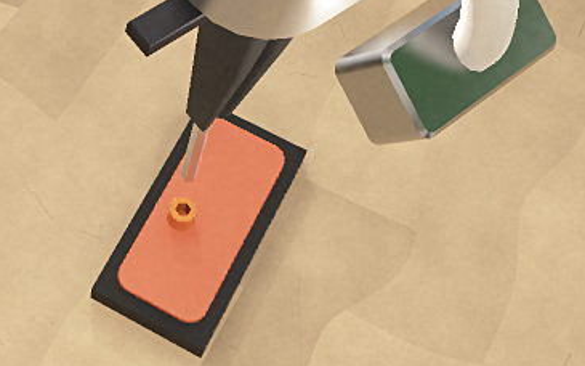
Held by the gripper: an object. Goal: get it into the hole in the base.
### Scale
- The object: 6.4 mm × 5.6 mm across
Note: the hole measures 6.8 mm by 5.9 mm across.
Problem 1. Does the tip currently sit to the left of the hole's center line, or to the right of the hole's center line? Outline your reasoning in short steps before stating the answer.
Tip at [188, 175], hole at [183, 209]
Gap along the axis ≈ 27.5 mm
Pushed straight in, it lands at [180, 206]
Its miss has a component of 3.1 px to the left
Scale that way ≈ 2.44 px/mm
Offset = 3.1 / 2.44 = 1.3 mm
Final answer: Left

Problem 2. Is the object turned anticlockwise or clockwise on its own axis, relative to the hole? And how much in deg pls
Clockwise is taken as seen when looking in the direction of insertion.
2 degrees clockwise

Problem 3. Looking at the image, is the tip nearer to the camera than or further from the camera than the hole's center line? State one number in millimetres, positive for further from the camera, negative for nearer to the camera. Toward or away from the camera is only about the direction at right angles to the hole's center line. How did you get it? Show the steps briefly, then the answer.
Tip at [188, 175], hole at [183, 209]
Gap along the axis ≈ 27.5 mm
Pushed straight in, it lands at [180, 206]
Its miss has a component of 1.9 px further from the camera
Scale that way ≈ 2.17 px/mm
Offset = 1.9 / 2.17 = 0.9 mm
Final answer: +0.9

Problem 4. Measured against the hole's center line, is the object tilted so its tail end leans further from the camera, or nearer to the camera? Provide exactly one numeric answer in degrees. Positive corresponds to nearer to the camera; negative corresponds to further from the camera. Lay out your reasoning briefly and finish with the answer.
If it were straight, the object would be seen about 28° from end-on
It's seen about 23° from end-on
Its tail end leans 28 - 23 = 5° nearer to the camera, so its tip points further from the camera
Final answer: +5
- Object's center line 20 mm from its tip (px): [193, 156]
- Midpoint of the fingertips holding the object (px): [207, 114]
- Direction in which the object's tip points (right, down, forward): [0.00, 0.49, 0.87]
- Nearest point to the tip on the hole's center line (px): [191, 178]
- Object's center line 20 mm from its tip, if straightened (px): [194, 151]
